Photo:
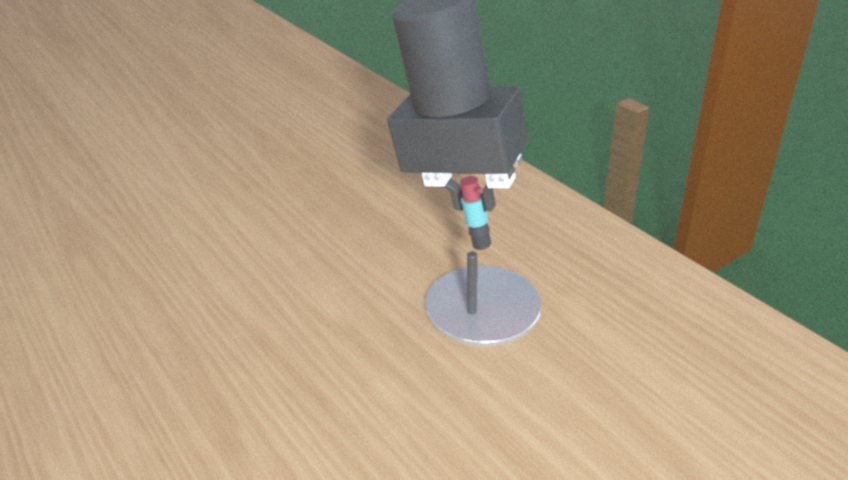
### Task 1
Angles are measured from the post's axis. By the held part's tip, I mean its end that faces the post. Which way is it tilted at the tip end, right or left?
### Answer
right
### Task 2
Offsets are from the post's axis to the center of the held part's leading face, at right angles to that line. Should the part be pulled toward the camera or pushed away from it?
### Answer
pulled
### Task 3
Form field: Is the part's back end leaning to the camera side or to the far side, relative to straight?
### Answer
The back end leans 3° to the far side.
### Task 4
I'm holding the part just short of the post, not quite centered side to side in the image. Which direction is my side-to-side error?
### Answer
Rightward.
